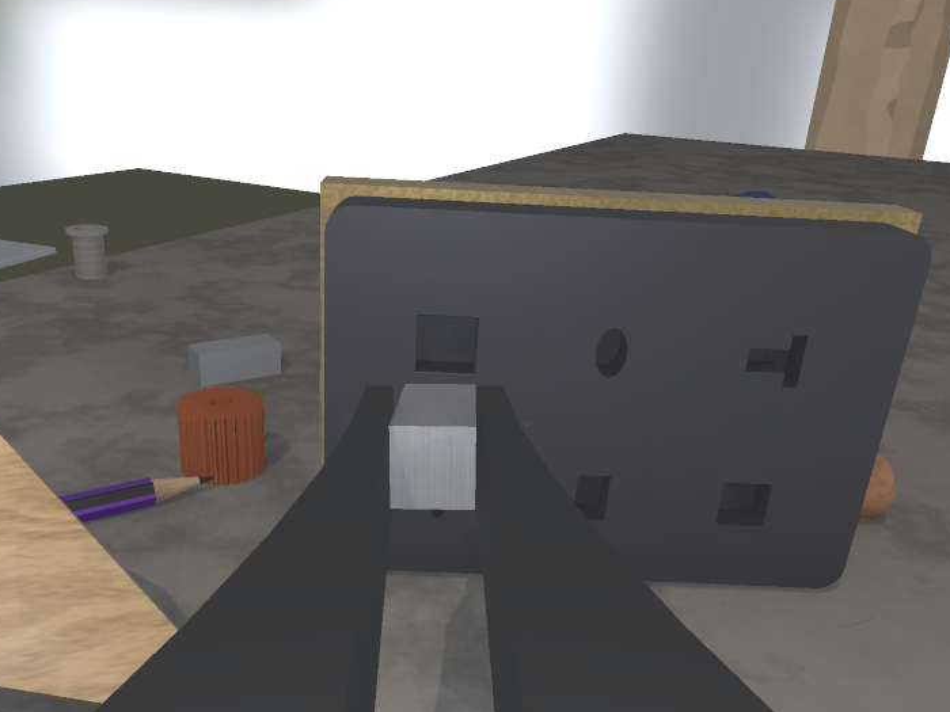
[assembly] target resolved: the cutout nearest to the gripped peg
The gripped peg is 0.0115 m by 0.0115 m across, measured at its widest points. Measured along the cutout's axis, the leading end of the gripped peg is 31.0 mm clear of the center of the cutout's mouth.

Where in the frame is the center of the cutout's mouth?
(446, 345)
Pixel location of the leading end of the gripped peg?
(440, 418)
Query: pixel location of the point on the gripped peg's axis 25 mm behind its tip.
(433, 459)
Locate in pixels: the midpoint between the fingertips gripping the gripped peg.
(434, 430)
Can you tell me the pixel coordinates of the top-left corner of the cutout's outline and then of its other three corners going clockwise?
(418, 315), (478, 318), (474, 374), (415, 371)
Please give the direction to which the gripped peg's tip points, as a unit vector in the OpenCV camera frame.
[0.04, -0.23, 0.97]
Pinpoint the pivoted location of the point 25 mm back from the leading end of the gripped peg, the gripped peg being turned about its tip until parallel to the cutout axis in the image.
(440, 489)
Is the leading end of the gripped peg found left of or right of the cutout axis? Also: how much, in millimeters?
Left, 1 mm
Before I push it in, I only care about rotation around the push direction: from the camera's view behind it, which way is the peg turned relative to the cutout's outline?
Counterclockwise
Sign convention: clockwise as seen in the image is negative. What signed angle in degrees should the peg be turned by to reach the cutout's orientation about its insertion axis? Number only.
-3
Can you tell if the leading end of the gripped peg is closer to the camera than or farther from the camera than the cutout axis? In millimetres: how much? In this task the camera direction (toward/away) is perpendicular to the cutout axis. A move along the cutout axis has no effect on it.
Farther, 2 mm
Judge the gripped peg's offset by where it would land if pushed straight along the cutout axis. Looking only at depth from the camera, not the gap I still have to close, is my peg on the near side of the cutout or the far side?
It's on the far side.
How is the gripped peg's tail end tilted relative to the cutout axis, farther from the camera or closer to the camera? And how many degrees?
Closer, 10°
